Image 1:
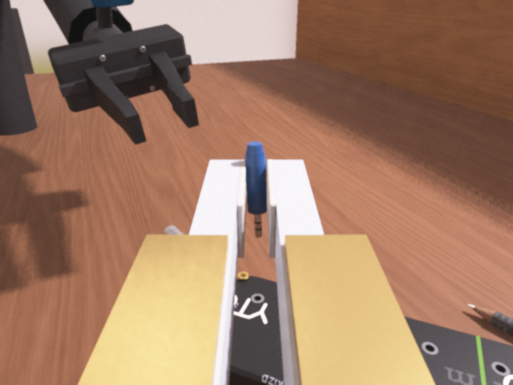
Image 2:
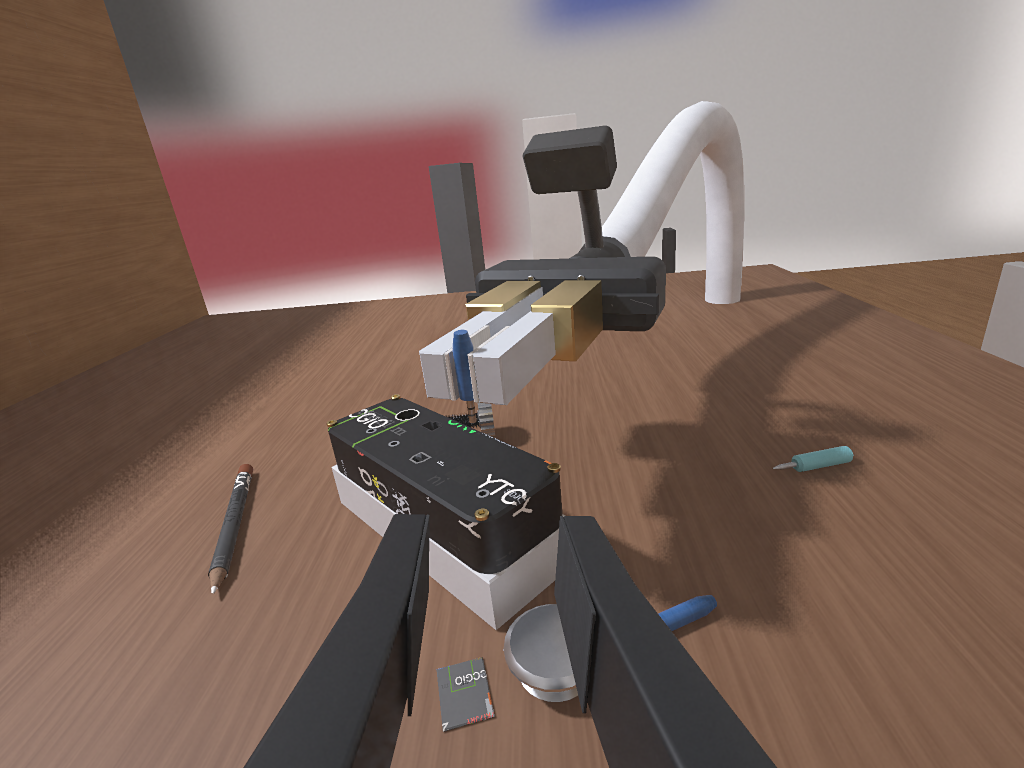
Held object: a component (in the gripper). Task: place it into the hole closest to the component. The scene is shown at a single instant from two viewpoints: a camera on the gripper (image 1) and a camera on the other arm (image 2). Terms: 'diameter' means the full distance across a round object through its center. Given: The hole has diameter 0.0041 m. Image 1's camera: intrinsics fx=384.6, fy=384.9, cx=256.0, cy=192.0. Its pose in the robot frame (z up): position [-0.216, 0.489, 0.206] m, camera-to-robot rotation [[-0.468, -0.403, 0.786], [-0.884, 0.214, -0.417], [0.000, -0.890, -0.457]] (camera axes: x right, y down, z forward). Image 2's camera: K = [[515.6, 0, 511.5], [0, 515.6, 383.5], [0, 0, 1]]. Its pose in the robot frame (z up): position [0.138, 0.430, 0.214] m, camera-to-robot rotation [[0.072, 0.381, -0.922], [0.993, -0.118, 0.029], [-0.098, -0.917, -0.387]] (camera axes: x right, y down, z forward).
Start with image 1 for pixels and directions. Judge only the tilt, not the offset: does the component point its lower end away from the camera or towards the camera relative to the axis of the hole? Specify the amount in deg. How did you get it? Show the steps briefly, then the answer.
If it were straight, the component would be seen about 56° from end-on
It's seen about 60° from end-on
Its top leans 60 - 56 = 4° away from the camera, so its lower end points towards the camera
Answer: 4° towards
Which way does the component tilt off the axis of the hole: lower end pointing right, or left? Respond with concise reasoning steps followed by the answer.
Lower end at (258, 236)
30 mm back along its center line: (256, 177)
If it were straight, that would be at (258, 179)
The difference has a component of 2.8 px left
At about 2.27 px/mm, that's 2.8 / 2.27 = 1.2 mm
Its top leans asin(1.2 / 30) = 2° that way, so its lower end points right
Answer: Right
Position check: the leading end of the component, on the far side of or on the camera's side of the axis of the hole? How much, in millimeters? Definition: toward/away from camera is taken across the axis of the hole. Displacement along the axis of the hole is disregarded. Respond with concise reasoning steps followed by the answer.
Image 1: lower end at (258, 236), hole at (257, 298)
Image 2: lower end at (473, 422), hole at (482, 493)
Let g be the gap along the axis, d the offset away from image 1's camera, and s the offset to the right in image 1
s ≈ 0.4 mm
In image 1 it looks 28.3 mm out along the axis: 0.74 g + 0.68 d = 28.3
In image 2 it looks 33.5 mm out along the axis: 0.83 g - 0.48 d + 0.3 s = 33.5
Solving: g = 39.5 mm, d = -1.3 mm
Answer: 1.3 mm to the camera's side
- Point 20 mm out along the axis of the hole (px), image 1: (257, 267)
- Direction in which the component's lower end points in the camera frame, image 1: [0.04, 0.91, 0.40]
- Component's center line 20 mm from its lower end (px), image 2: (467, 384)
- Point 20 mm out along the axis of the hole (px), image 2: (477, 459)
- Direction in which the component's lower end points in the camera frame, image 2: [0.08, 0.89, 0.45]
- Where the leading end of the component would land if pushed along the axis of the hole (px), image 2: (483, 491)
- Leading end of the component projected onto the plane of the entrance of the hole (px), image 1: (258, 300)
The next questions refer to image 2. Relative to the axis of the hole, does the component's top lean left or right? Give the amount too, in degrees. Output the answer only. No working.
0°
